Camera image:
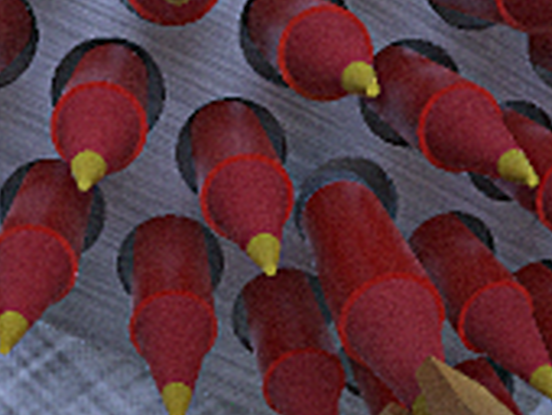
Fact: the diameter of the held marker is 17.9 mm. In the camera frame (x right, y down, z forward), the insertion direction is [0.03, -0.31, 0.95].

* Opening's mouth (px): (346, 208)
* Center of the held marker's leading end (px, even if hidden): (334, 206)
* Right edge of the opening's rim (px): (397, 208)
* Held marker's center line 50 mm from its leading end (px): (384, 307)
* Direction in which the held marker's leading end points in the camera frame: [0.07, -0.30, 0.95]
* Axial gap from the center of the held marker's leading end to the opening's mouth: 7.6 mm
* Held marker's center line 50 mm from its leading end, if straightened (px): (396, 307)
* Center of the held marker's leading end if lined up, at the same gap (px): (353, 219)
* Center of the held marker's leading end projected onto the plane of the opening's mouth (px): (328, 195)
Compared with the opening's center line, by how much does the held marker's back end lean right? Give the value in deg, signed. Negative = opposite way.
-2
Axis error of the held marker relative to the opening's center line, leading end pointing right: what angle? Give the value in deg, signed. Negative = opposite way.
2
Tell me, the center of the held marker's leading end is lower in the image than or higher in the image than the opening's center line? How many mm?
Higher, 3.2 mm
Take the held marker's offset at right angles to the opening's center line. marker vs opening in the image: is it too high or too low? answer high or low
high
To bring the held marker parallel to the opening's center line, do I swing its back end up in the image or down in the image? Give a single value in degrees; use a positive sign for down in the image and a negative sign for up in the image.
0
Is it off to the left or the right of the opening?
left
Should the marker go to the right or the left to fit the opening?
It should go to the right.
